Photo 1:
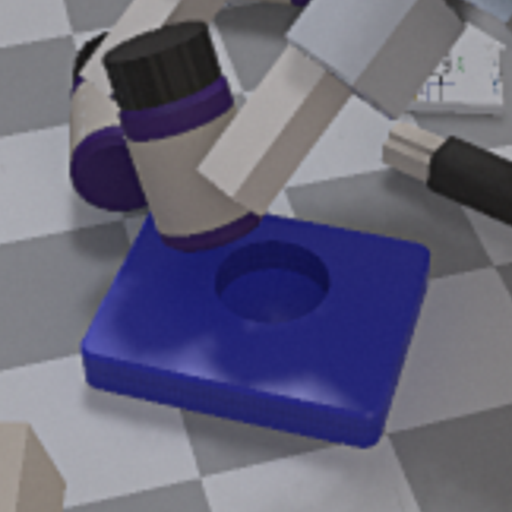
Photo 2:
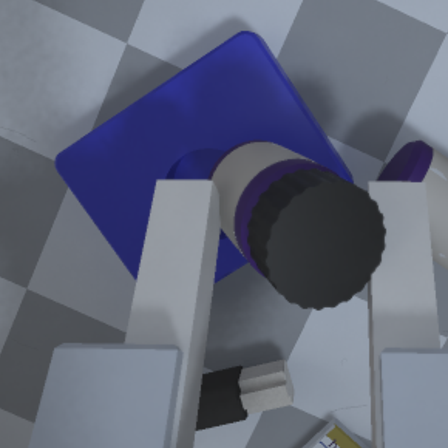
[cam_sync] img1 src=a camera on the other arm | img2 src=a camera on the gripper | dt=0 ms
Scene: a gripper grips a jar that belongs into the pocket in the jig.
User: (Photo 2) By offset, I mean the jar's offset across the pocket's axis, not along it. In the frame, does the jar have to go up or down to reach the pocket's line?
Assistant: It has to go down in the frame.
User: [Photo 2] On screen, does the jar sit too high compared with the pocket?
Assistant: Yes
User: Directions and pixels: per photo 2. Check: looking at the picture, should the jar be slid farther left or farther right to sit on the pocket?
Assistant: Farther left
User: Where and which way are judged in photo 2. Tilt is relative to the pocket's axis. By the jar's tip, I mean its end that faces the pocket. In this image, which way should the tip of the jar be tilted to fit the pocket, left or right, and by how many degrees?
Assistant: Right, 26 degrees
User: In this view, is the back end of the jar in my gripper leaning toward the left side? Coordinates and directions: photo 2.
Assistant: No
